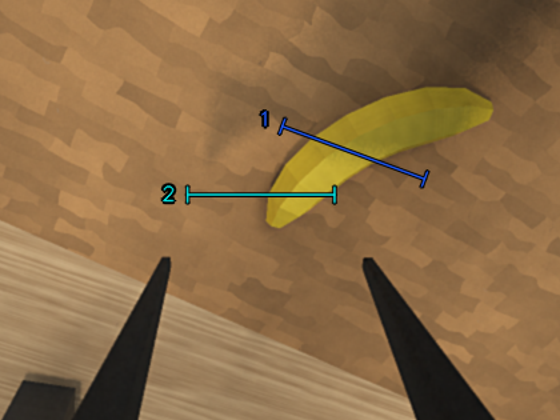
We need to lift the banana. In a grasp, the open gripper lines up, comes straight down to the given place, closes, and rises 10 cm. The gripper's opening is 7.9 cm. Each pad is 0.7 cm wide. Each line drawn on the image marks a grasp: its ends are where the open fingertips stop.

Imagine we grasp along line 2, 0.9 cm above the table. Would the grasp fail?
Yes.
